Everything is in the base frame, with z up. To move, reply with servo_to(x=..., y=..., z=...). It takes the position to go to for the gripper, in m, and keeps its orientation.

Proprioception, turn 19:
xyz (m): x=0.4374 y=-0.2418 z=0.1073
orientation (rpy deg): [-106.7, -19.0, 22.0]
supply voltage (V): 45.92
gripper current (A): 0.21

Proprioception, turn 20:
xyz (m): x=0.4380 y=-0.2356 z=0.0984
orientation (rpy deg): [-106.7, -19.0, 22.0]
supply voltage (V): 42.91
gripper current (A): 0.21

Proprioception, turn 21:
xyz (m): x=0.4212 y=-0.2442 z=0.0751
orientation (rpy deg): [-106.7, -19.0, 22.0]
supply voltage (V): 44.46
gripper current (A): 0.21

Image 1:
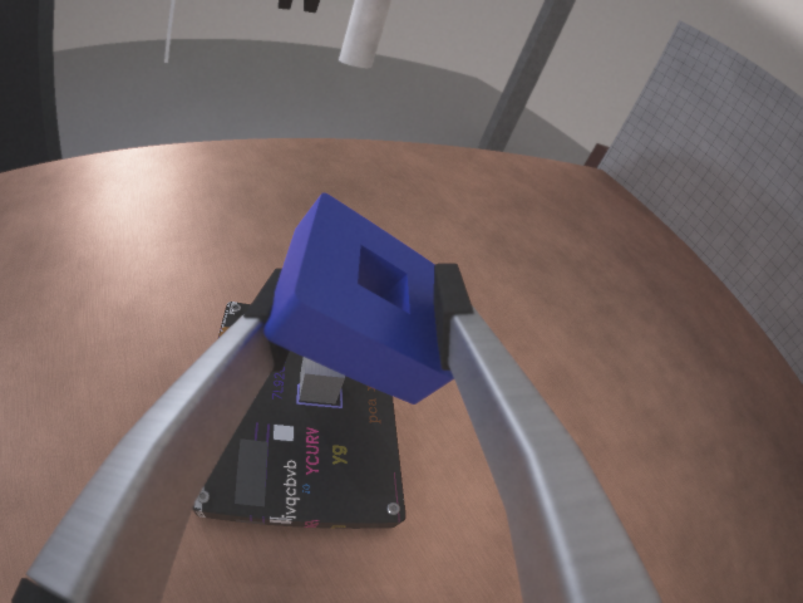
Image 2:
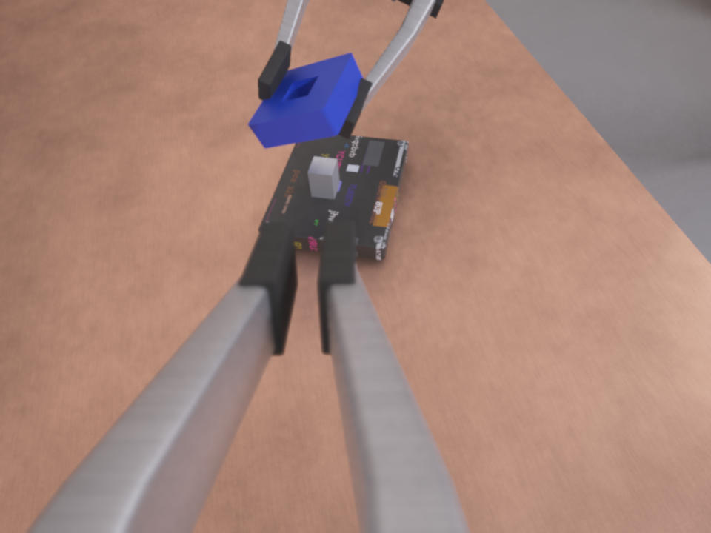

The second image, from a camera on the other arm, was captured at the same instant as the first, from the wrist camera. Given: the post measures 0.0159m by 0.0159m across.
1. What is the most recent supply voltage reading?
44.46 V
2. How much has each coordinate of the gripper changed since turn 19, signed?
x=-0.0162 y=-0.0024 z=-0.0322
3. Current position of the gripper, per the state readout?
x=0.4212 y=-0.2442 z=0.0751
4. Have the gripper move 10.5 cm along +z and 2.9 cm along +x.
servo_to(x=0.4502, y=-0.2442, z=0.1801)
